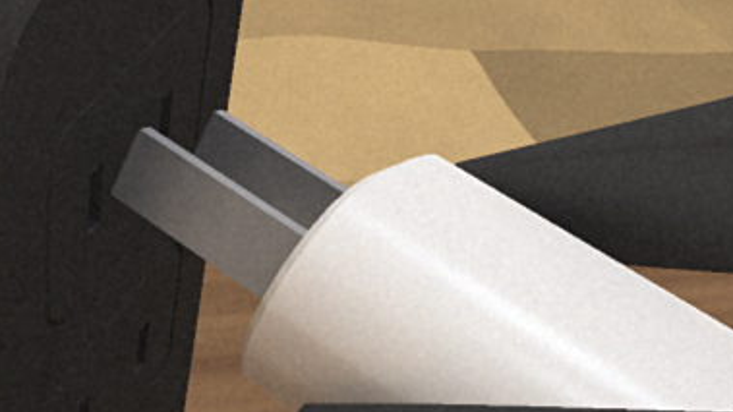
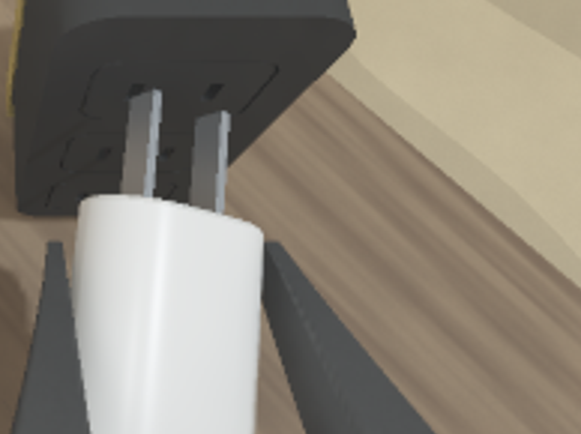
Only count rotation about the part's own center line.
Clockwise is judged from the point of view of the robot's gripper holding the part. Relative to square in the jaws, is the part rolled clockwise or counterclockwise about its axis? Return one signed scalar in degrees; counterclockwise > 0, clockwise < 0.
-21.6
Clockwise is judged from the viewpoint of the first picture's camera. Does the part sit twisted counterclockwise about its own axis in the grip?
no
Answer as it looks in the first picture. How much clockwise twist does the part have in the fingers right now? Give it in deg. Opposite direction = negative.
21.6
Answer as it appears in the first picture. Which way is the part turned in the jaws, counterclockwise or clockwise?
clockwise
